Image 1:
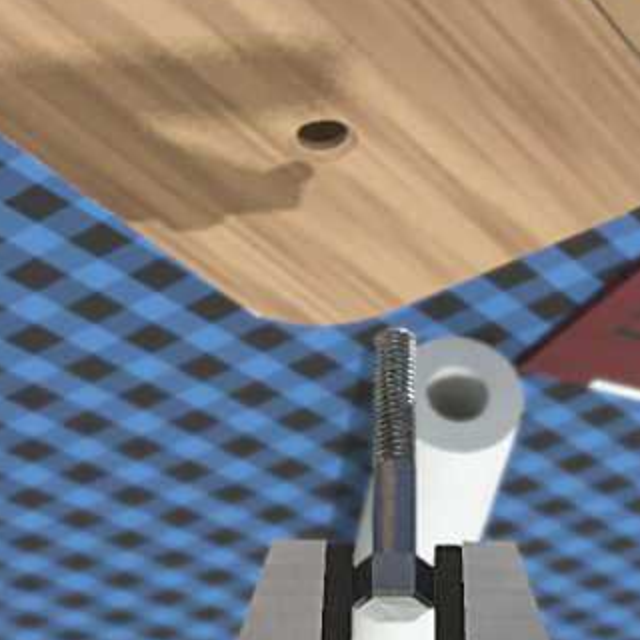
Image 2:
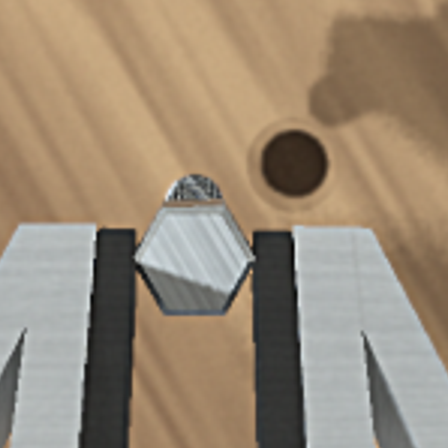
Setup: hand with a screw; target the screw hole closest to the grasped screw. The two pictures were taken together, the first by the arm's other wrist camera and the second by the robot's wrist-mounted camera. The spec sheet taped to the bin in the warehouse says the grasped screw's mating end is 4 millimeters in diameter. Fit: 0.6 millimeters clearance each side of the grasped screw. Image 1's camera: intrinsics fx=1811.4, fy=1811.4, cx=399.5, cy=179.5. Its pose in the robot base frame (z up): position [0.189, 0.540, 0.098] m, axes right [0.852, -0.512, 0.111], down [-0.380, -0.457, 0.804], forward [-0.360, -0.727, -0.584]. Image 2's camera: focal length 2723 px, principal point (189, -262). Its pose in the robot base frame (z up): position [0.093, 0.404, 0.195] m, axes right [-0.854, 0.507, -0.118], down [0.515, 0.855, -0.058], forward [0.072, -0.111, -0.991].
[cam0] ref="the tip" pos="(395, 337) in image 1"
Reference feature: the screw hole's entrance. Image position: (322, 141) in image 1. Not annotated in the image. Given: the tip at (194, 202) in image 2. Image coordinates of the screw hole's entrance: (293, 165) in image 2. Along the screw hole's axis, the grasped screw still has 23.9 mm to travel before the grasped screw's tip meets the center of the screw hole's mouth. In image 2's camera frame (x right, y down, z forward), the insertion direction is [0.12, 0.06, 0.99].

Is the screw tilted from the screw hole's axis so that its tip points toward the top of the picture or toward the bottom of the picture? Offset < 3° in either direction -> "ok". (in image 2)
ok

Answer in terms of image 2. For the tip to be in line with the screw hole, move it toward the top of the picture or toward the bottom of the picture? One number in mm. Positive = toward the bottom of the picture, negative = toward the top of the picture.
-0.3

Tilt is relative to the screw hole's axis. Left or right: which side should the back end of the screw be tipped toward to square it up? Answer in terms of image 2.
Left
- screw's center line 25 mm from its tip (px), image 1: (394, 587)
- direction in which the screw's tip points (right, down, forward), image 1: [0.00, -0.80, 0.60]
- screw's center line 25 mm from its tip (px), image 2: (194, 256)
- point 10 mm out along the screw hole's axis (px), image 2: (282, 178)
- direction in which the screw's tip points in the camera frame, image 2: [0.00, 0.04, 1.00]
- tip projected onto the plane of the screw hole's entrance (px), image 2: (231, 168)
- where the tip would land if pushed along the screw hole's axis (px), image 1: (369, 135)
